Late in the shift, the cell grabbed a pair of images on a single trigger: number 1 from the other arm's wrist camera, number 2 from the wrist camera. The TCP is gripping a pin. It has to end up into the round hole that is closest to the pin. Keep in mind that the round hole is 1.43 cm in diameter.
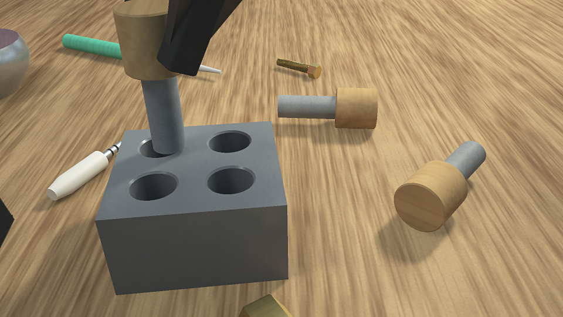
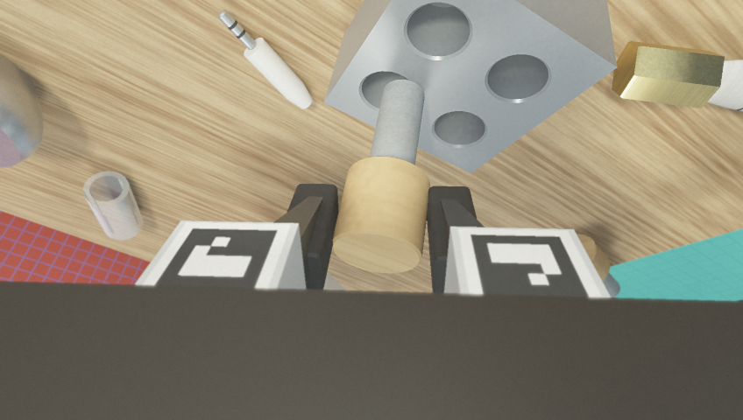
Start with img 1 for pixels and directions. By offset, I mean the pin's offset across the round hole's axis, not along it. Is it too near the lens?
Yes
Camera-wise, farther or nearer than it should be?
Nearer
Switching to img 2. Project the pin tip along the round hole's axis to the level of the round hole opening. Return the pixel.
(404, 90)
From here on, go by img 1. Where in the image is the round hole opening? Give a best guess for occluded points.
(160, 145)
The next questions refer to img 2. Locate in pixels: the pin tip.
(403, 95)
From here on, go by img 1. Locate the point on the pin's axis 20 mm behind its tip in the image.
(160, 90)
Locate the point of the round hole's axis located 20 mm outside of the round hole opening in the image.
(151, 92)
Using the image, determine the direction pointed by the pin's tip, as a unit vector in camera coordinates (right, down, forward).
[0.02, 0.85, 0.53]
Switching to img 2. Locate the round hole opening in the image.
(387, 93)
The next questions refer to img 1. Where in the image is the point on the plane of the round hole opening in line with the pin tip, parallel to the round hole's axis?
(170, 149)
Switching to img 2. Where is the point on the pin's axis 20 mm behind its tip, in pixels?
(393, 155)
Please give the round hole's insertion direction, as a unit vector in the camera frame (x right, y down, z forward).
[0.15, -0.85, 0.51]
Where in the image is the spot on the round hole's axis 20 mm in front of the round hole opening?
(375, 152)
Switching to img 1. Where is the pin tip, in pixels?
(169, 145)
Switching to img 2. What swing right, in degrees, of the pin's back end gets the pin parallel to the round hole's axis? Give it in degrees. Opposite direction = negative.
0.0
